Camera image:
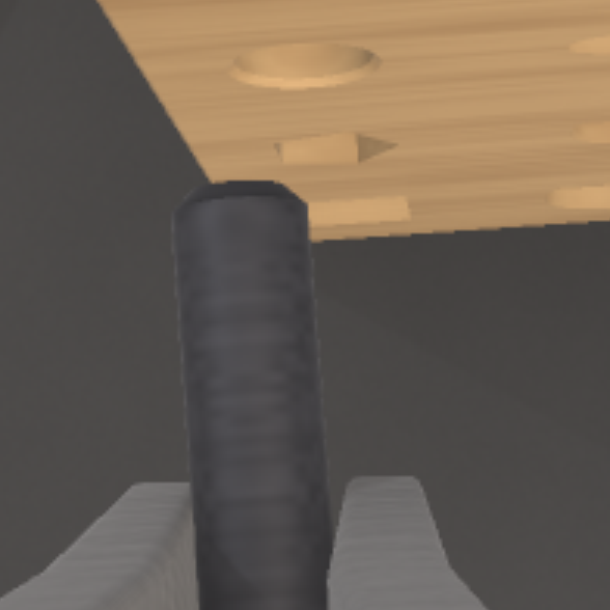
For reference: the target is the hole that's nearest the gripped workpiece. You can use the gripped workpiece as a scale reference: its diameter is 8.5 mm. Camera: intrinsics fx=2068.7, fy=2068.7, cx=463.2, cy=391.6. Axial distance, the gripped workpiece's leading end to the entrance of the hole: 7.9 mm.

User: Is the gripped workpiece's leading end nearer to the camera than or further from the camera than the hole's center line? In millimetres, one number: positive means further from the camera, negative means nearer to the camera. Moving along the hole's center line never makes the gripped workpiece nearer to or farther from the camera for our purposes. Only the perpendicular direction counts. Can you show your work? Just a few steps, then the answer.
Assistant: Tip at (238, 189), hole at (304, 66)
Gap along the axis ≈ 7.9 mm
Pushed straight in, it lands at (231, 66)
Its miss has a component of 3.2 px nearer to the camera
Scale that way ≈ 4.57 px/mm
Offset = 3.2 / 4.57 = 0.7 mm
=> -0.7

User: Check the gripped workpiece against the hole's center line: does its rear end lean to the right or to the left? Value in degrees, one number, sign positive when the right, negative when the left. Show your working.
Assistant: Tip at (238, 189)
20 mm back along its center line: (261, 509)
If it were straight, that would be at (255, 509)
The difference has a component of 6.4 px to the right
At about 16.39 px/mm, that's 6.4 / 16.39 = 0.4 mm
Its rear end leans asin(0.4 / 20) = 1° that way, so its tip points to the left
=> +1
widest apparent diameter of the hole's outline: 139 px
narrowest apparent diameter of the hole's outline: 40 px
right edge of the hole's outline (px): (373, 63)
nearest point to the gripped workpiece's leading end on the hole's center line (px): (311, 188)
